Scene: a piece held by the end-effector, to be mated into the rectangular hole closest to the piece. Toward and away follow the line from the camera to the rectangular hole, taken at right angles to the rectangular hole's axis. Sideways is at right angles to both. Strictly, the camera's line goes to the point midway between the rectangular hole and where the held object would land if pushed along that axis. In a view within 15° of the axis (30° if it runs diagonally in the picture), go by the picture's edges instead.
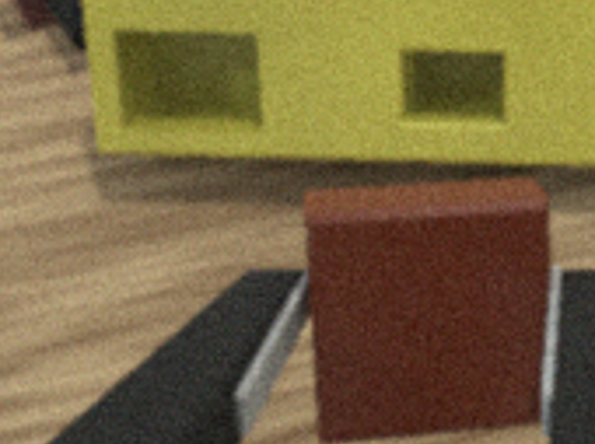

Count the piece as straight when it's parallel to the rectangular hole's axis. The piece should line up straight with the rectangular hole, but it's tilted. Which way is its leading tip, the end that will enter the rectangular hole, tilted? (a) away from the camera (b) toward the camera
a
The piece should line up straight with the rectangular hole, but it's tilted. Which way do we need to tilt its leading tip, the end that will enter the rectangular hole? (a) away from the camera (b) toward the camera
b
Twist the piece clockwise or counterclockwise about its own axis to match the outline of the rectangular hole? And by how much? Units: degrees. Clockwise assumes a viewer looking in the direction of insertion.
1° clockwise
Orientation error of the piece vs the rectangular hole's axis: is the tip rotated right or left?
Left
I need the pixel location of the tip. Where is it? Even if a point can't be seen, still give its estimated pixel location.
(407, 231)
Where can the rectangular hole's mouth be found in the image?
(452, 88)
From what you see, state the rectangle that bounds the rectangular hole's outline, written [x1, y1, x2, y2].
[400, 51, 503, 125]
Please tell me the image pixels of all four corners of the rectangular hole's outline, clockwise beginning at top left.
(400, 51), (503, 53), (503, 125), (402, 122)
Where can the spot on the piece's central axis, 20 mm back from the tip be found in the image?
(418, 269)
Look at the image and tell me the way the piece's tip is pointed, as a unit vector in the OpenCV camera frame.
[-0.20, -0.19, 0.96]
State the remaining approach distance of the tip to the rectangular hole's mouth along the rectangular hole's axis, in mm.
Hard to tell at this size: about 59 to 87 mm. A closer look would settle it.
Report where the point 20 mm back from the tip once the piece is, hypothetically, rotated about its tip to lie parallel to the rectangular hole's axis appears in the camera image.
(386, 287)
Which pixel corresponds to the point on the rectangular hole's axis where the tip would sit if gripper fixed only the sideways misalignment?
(395, 230)
